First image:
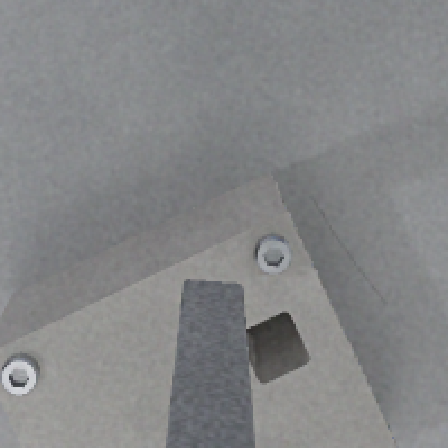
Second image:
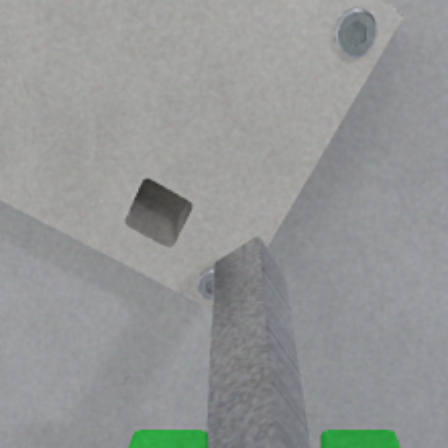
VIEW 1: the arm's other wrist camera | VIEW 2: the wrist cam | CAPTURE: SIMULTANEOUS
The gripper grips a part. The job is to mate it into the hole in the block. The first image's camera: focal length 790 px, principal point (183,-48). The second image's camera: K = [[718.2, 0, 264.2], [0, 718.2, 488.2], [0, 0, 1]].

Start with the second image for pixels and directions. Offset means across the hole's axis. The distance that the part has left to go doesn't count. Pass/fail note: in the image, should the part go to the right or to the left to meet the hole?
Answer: To the left

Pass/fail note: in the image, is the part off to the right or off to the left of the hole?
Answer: Off to the right

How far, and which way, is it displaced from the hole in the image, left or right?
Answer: 18 mm right

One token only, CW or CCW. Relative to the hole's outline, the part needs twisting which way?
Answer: CCW

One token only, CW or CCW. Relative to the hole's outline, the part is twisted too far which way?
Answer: CW

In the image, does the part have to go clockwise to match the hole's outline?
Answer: No.

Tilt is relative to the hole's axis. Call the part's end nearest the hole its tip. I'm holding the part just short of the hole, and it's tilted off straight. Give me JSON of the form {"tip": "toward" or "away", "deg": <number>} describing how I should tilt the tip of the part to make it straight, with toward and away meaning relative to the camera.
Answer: {"tip": "toward", "deg": 2}

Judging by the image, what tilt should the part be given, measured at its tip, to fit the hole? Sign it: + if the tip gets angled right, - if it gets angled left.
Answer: 2°

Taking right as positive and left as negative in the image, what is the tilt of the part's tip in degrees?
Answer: -2°
